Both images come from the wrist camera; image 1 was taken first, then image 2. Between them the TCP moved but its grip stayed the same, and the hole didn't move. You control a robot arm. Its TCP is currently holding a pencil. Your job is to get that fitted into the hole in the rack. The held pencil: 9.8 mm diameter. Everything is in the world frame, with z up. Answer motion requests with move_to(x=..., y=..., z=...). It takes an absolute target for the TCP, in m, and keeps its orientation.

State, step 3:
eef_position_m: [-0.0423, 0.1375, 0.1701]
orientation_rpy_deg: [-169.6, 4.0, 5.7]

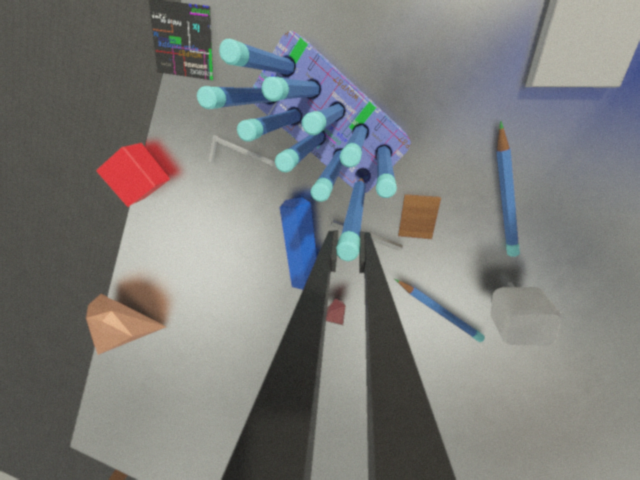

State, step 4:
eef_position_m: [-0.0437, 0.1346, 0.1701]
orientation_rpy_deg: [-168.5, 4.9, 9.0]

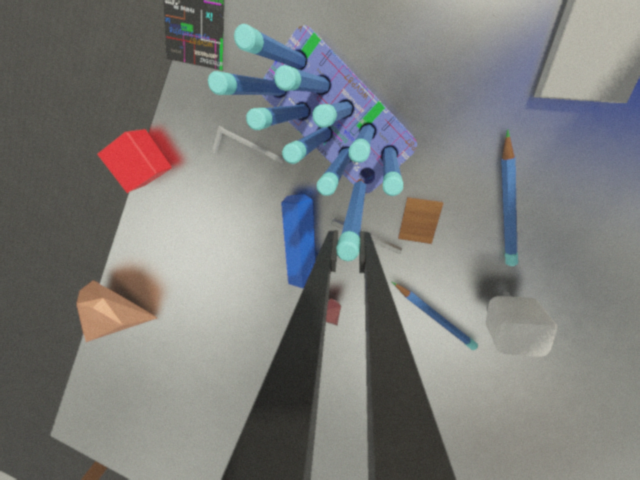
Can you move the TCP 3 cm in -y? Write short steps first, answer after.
Now at [-0.0437, 0.1346, 0.1701]
Move by [0.0000, -0.0300, 0.0000]
x: -0.0437 + 0.0000 = -0.0437
y: 0.1346 - 0.0300 = 0.1046
z: 0.1701 + 0.0000 = 0.1701
=> move_to(x=-0.0437, y=0.1046, z=0.1701)

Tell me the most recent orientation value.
[-168.5, 4.9, 9.0]

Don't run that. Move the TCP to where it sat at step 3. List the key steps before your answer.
Now at [-0.0437, 0.1346, 0.1701]
Move by [0.0014, 0.0029, 0.0000]
x: -0.0437 + 0.0014 = -0.0423
y: 0.1346 + 0.0029 = 0.1375
z: 0.1701 + 0.0000 = 0.1701
=> move_to(x=-0.0423, y=0.1375, z=0.1701)
